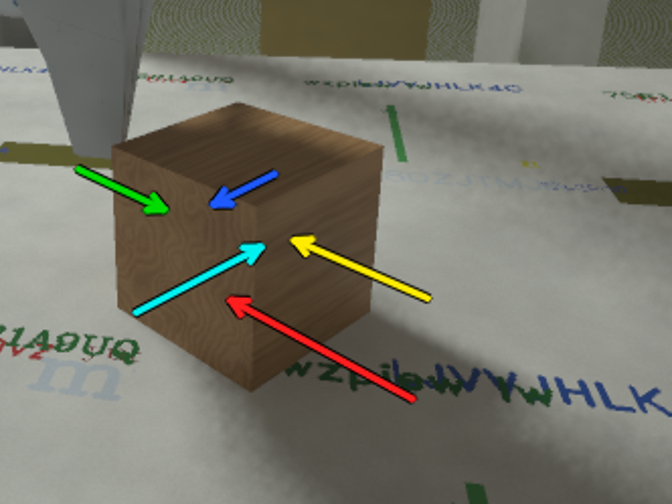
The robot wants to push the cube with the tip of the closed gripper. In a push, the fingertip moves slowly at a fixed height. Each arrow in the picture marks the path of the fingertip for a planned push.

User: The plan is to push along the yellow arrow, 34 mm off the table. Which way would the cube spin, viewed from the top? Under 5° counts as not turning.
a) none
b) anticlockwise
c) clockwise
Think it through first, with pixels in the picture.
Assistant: The push goes from [428, 298] to [294, 240].
In the picture, it goes mostly left.
The center of mass is at [243, 231]. Projected to the push's height, it's at [244, 217].
The push's line passes through the center of mass.
Pushing left, through the center of mass, slides it with almost no turn.
Answer: a
